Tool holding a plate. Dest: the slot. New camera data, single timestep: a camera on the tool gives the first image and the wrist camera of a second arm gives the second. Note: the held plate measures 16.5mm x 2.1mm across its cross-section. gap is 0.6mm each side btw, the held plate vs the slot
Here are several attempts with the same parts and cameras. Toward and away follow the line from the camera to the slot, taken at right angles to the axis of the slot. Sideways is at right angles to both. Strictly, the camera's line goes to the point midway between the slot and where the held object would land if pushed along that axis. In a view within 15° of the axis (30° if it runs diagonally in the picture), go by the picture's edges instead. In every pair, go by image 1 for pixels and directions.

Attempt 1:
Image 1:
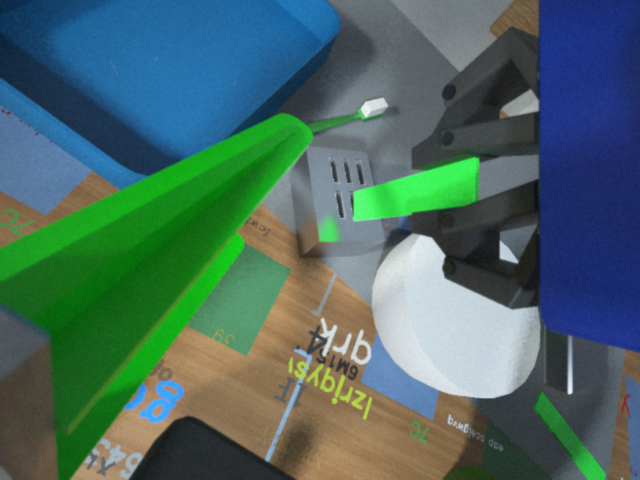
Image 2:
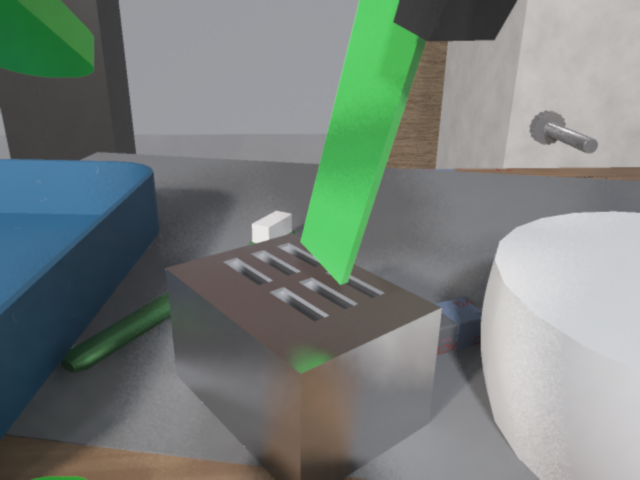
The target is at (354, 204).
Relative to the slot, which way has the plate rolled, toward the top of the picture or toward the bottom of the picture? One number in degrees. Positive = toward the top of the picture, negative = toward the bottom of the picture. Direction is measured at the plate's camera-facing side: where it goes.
2

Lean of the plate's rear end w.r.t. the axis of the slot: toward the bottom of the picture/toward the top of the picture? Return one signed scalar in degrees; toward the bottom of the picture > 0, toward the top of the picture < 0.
14

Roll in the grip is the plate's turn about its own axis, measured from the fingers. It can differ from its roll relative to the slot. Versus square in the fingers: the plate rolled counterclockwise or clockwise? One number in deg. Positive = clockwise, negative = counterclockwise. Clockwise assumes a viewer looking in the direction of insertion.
1
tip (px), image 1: (355, 206)
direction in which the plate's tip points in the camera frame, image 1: [-0.39, 0.00, 0.92]

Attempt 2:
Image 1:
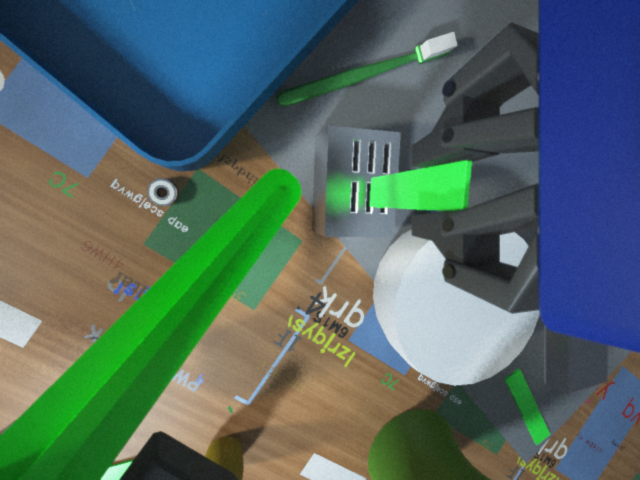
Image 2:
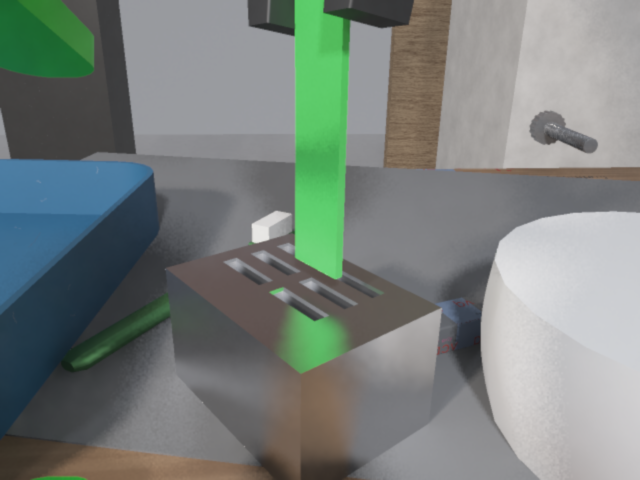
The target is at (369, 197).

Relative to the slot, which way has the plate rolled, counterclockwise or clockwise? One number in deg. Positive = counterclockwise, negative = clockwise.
0

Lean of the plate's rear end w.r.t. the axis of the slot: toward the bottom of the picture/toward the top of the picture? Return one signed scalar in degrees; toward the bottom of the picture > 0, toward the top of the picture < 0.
0

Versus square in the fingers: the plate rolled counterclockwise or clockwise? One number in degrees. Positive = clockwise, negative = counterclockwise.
0
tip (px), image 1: (372, 192)
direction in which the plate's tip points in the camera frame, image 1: [-0.22, -0.12, 0.97]

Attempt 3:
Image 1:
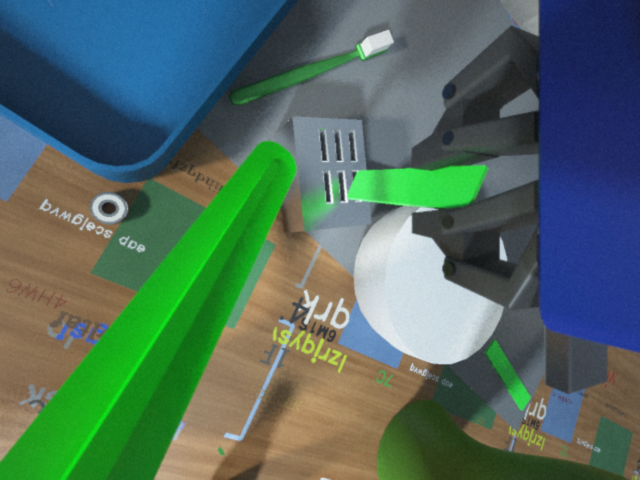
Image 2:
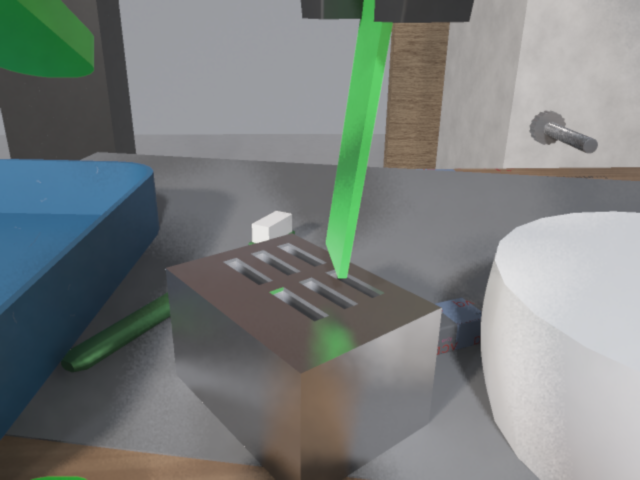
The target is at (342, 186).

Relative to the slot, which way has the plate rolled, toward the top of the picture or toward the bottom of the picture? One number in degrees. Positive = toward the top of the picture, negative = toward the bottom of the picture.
28

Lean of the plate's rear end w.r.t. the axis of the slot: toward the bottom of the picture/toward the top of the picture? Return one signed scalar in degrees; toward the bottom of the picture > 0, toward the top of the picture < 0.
10

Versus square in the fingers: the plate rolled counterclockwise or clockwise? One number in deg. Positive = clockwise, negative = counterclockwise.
22
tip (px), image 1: (353, 184)
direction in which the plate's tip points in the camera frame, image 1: [-0.42, -0.17, 0.89]
